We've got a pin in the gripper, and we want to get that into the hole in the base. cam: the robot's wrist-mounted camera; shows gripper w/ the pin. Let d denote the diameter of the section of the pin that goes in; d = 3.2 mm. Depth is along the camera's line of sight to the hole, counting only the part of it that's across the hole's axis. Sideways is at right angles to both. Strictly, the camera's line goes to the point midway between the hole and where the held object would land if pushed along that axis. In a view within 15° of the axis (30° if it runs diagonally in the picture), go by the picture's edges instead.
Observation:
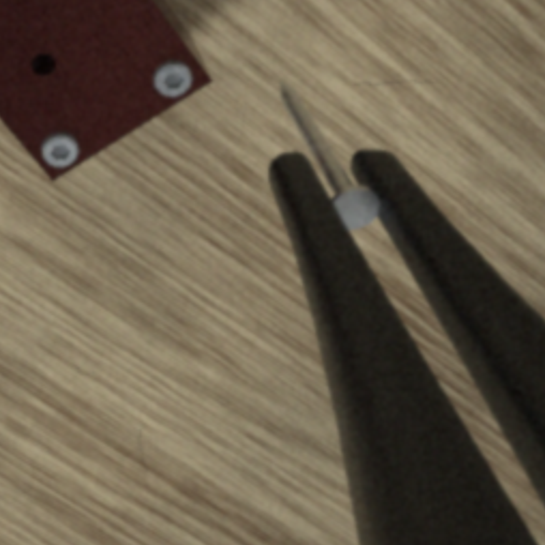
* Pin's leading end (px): (280, 82)
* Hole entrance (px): (43, 64)
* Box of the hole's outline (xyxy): [31, 53, 56, 75]
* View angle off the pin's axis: 34°
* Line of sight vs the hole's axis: 27°
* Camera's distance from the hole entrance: 19.4 cm
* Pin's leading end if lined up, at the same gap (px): (45, 77)
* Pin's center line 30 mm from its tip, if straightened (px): (337, 174)
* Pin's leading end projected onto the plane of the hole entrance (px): (273, 69)

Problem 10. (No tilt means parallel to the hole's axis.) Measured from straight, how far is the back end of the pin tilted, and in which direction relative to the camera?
2°, away from the camera

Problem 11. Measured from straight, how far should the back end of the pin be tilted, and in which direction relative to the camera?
2°, toward the camera

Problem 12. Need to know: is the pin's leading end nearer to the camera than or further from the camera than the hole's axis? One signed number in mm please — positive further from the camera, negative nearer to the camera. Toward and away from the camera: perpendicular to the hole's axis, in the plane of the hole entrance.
+17

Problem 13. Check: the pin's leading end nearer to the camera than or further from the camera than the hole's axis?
Further
